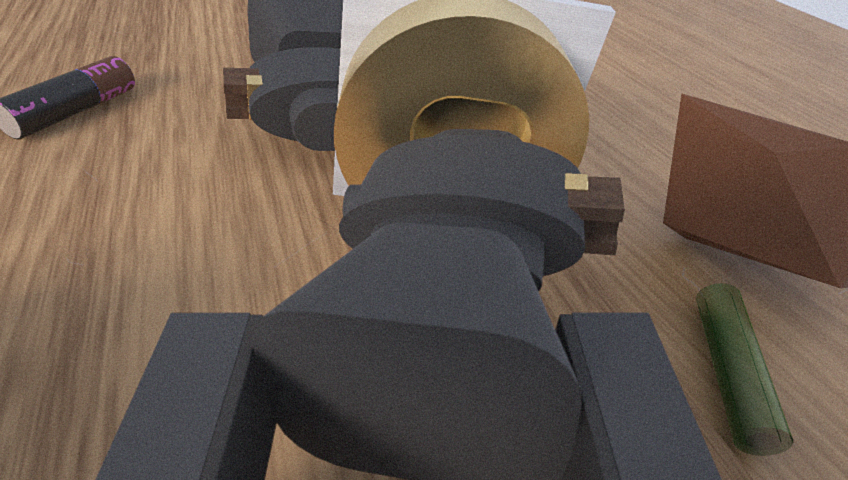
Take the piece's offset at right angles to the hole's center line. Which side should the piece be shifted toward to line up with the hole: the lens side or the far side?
the lens side
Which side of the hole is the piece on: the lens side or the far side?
the far side
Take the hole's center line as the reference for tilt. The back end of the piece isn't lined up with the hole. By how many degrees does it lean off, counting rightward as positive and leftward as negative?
-12.3°
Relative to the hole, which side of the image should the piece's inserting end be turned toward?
Left
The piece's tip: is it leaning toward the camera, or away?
away
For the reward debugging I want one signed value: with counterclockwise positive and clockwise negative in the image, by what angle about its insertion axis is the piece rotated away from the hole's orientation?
13.8°
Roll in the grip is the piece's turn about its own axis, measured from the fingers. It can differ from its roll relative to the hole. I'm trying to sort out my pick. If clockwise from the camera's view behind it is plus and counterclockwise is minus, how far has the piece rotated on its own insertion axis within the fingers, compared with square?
-5.3°
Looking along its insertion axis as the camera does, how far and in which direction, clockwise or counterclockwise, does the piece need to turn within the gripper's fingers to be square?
It needs to turn 5.3° clockwise in the fingers.
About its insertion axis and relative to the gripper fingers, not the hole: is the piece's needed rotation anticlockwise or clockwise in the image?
clockwise
